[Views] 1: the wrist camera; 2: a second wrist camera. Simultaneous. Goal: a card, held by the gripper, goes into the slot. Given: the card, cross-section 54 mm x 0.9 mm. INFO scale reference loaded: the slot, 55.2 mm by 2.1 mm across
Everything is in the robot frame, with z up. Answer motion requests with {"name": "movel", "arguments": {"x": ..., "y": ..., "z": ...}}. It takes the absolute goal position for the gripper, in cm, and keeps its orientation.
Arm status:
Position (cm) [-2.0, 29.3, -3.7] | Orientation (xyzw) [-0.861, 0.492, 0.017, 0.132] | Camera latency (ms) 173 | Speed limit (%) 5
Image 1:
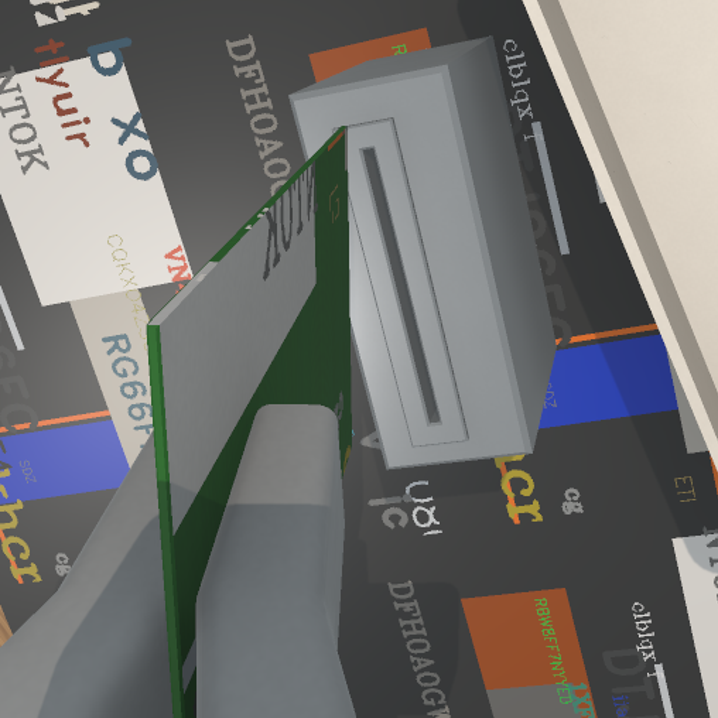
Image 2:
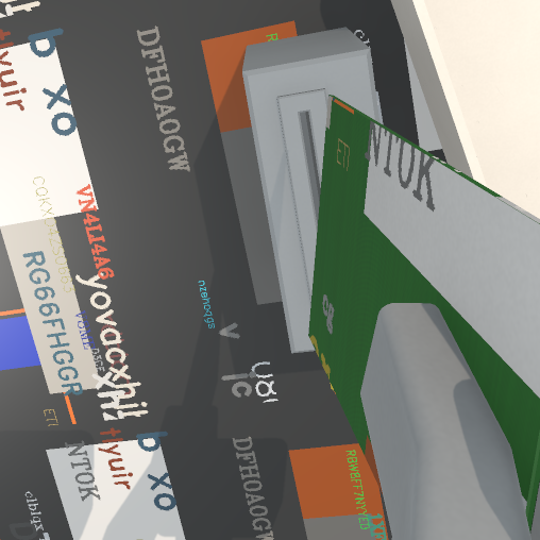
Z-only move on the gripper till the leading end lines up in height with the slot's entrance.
{"name": "movel", "arguments": {"x": -2.0, "y": 29.3, "z": -6.1}}

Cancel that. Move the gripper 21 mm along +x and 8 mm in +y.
{"name": "movel", "arguments": {"x": 0.1, "y": 30.1, "z": -3.7}}
